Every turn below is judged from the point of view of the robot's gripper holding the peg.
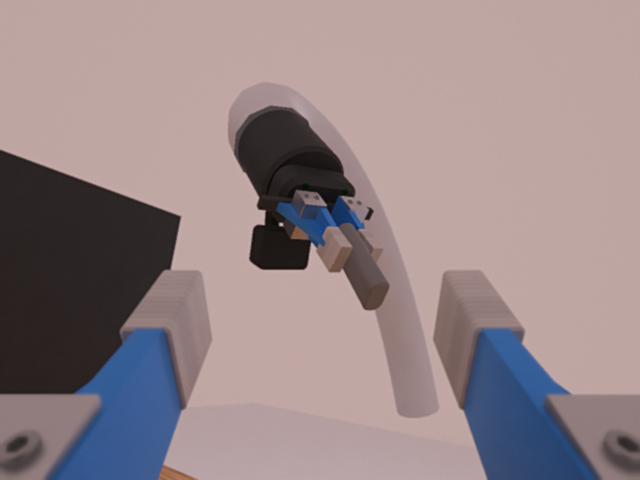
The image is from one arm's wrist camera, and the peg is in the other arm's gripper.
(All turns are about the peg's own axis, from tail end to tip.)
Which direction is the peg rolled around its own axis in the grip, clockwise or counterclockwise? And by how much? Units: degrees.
clockwise, 11 degrees

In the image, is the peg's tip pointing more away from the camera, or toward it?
toward

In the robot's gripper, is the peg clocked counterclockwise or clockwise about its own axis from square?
clockwise
